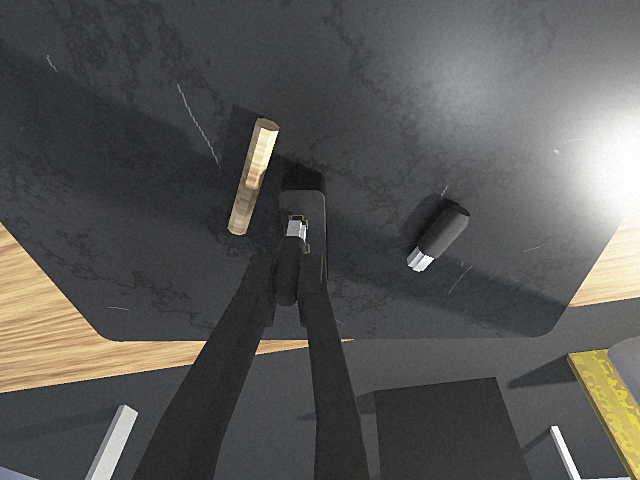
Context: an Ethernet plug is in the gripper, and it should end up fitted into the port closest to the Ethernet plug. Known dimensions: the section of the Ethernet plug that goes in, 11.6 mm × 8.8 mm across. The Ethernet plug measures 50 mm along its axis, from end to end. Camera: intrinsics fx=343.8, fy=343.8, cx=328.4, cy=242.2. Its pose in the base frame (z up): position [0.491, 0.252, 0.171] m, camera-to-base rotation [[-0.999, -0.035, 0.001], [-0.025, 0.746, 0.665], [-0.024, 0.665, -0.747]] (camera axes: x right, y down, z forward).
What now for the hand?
It's lined up and straight, so guide it straight in.

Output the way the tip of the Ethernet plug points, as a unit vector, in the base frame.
[0.00, 0.00, -1.00]

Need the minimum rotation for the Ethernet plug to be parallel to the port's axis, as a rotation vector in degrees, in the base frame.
[0, 0, 0]
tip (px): (296, 228)
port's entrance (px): (296, 224)
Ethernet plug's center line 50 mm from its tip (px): (285, 298)
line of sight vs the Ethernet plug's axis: 40°
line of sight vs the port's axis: 39°
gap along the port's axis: 3.6 mm
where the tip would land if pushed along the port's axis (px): (296, 224)
